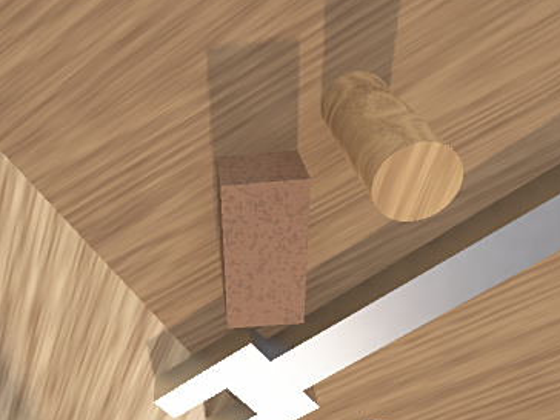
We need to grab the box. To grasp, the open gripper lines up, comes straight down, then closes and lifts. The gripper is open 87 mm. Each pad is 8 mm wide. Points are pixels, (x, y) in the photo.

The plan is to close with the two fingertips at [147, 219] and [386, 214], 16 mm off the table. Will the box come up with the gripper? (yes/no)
yes
